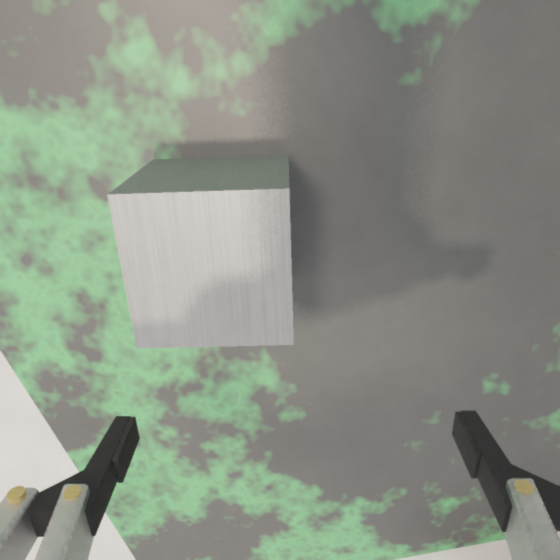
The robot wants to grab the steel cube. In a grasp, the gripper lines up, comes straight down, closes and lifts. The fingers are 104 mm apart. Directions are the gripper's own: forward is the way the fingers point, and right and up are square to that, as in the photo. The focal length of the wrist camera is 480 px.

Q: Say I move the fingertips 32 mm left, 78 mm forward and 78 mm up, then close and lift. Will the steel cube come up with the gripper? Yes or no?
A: No

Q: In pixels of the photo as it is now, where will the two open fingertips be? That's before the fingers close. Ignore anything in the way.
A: (84, 150) and (336, 143)

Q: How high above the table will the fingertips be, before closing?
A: 23 mm
